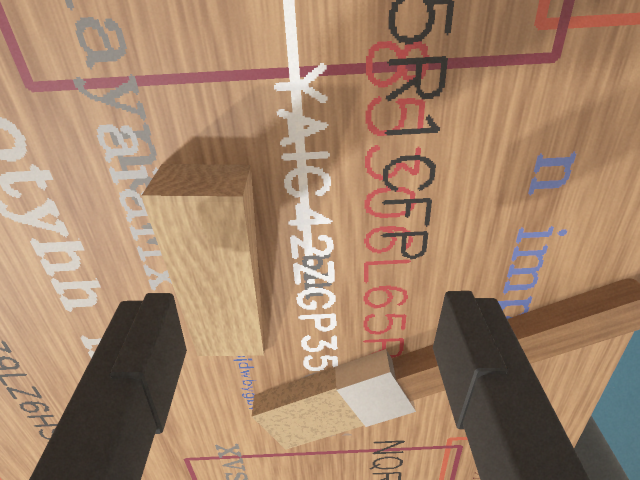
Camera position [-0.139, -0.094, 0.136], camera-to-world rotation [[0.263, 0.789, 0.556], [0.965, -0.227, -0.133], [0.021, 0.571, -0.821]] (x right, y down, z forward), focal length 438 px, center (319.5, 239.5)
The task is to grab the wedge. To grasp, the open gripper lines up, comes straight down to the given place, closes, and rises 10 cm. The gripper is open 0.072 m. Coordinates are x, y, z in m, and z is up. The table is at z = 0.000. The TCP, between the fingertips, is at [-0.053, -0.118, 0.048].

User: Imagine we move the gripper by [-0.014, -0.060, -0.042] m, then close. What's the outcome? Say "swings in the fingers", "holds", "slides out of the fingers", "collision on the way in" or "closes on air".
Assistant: collision on the way in
